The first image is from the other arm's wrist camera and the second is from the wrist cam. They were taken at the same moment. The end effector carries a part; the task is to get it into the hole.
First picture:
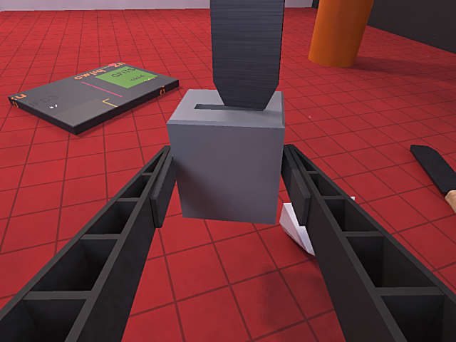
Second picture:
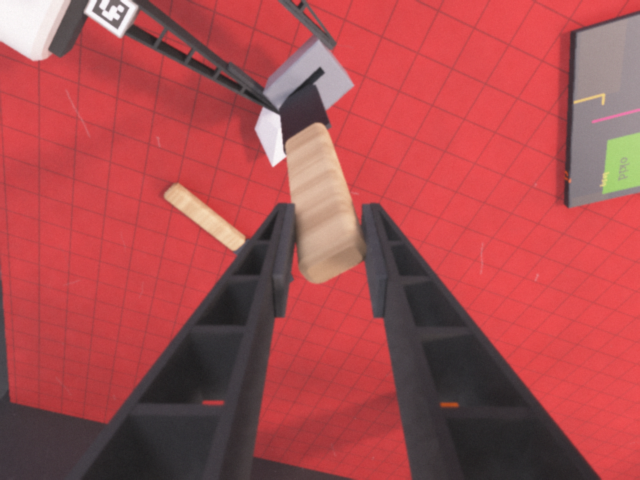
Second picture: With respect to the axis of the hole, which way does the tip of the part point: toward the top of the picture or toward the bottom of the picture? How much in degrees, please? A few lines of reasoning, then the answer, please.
Tip at [296, 93]
50 mm back along its center line: [305, 129]
If it were straight, that would be at [296, 120]
The difference has a component of 9.7 px toward the bottom of the picture
At about 2.49 px/mm, that's 9.7 / 2.49 = 3.9 mm
Its rear end leans asin(3.9 / 50) = 4° that way, so its tip points toward the top of the picture
Answer: up, 4 deg

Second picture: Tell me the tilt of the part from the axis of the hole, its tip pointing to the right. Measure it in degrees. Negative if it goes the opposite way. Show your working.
Tip at [296, 93]
50 mm back along its center line: [305, 129]
If it were straight, that would be at [296, 120]
The difference has a component of 8.5 px to the right
At about 2.49 px/mm, that's 8.5 / 2.49 = 3.4 mm
Its rear end leans asin(3.4 / 50) = 4° that way, so its tip points to the left
Answer: -4

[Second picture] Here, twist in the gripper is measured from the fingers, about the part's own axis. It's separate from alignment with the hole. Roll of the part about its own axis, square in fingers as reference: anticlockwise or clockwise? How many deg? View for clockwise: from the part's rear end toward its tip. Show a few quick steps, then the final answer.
Across its tip, its midline runs from [285, 100] to [308, 85]
Square in the fingers, that would run from [283, 93] to [310, 92]
So it's rolled about 31° anticlockwise
Answer: anticlockwise, 31 deg

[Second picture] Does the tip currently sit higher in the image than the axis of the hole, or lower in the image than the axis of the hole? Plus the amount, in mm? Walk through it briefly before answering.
Tip at [296, 93], hole at [305, 85]
Gap along the axis ≈ 0.3 mm
Pushed straight in, it lands at [296, 93]
Its miss has a component of 7.1 px toward the bottom of the picture
Scale that way ≈ 2.08 px/mm
Offset = 7.1 / 2.08 = 3.4 mm
Answer: lower, 3.4 mm

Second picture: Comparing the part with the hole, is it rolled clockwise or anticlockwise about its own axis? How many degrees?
clockwise, 9 deg

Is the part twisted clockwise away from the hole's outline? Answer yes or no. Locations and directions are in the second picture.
Yes
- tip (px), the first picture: [244, 107]
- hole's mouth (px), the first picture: [228, 107]
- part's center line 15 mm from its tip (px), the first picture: [245, 60]
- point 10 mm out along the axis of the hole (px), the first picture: [228, 78]
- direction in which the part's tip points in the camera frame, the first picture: [0.02, 0.86, 0.52]
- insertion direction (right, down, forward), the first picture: [0.03, 0.80, 0.60]
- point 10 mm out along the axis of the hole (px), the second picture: [305, 90]
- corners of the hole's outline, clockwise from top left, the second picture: [285, 98], [320, 66], [325, 72], [290, 104]
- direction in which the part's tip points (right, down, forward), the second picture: [-0.11, -0.59, 0.80]
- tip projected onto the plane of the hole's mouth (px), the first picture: [244, 108]
